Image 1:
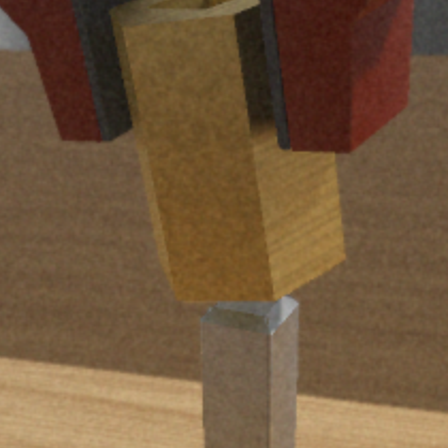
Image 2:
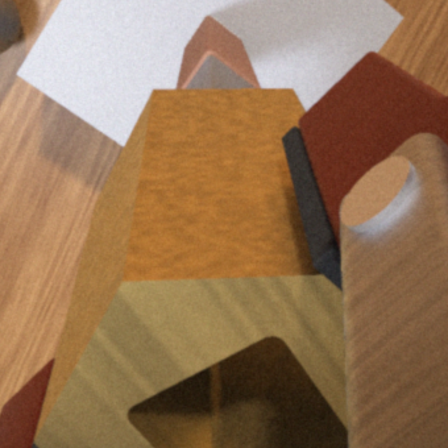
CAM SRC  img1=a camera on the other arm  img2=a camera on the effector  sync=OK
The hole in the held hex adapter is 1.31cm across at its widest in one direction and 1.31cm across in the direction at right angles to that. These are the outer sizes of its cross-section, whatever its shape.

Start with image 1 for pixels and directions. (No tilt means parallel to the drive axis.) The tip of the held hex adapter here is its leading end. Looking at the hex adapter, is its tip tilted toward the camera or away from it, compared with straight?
away
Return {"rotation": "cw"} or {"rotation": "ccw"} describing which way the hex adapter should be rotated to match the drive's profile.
{"rotation": "ccw"}
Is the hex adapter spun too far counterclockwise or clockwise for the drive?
Clockwise
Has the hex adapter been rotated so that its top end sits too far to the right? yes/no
no
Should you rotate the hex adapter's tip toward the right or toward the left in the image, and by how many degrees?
Toward the left, 8°
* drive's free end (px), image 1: (249, 300)
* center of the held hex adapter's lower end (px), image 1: (249, 262)
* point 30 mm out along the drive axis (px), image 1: (249, 119)
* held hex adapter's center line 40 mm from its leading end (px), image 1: (209, 8)
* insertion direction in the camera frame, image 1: [0.06, 0.89, 0.45]
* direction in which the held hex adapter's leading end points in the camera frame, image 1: [0.20, 0.87, 0.46]
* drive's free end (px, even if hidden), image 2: (225, 182)
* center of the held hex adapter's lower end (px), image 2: (227, 198)
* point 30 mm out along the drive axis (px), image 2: (232, 268)
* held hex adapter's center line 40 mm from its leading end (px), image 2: (243, 415)
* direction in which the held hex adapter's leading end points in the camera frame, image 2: [-0.13, -0.55, 0.83]
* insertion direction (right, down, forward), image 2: [-0.13, -0.42, 0.90]
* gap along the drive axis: 0.0069 m
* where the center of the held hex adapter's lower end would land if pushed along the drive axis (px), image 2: (225, 183)
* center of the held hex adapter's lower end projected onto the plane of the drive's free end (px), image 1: (249, 300)
